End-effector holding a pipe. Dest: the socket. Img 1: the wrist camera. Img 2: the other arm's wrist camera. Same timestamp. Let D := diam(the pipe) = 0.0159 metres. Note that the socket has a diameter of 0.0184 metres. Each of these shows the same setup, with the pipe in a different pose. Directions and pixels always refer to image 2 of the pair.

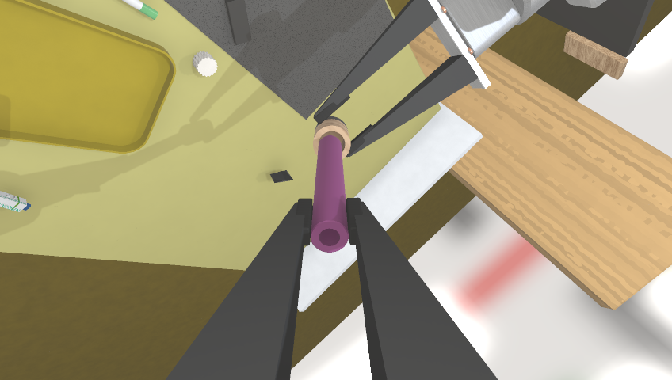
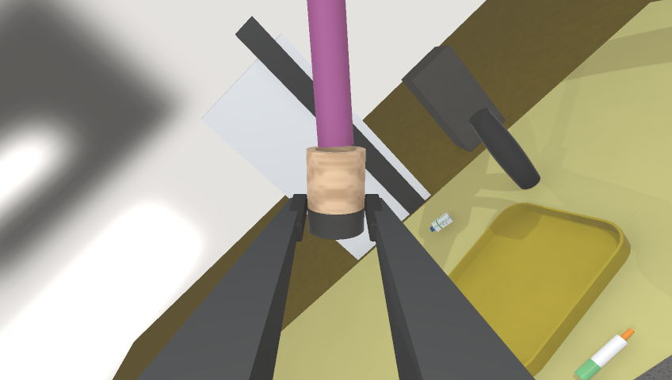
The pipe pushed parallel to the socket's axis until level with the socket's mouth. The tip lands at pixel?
(335, 148)

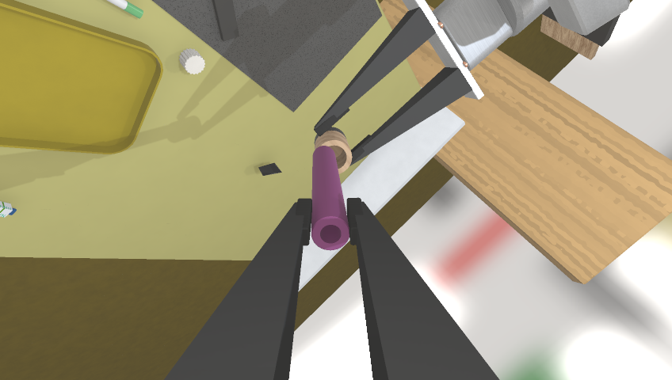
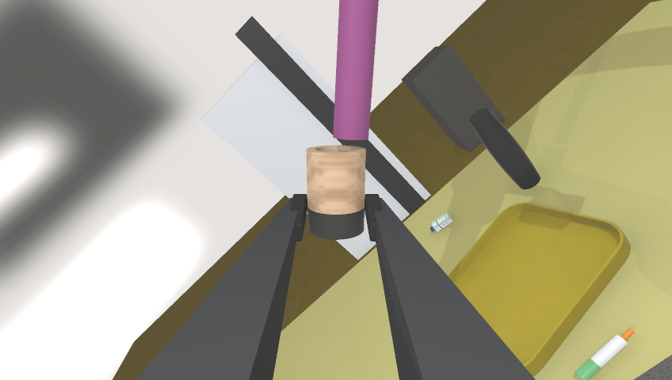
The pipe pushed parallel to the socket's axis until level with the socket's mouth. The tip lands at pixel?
(350, 147)

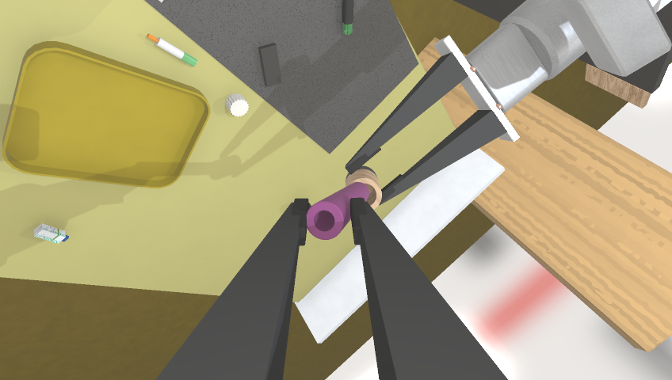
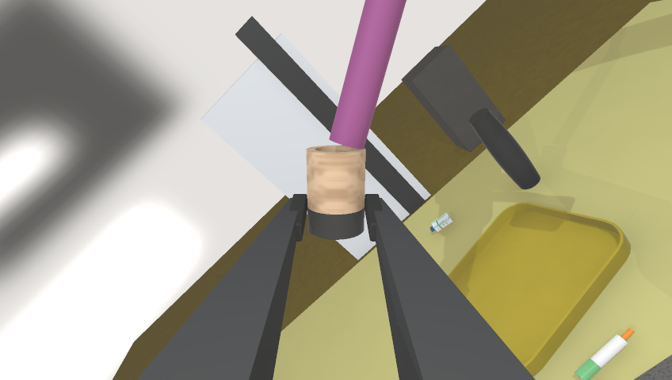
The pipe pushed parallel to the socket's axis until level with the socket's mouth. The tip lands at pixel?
(346, 148)
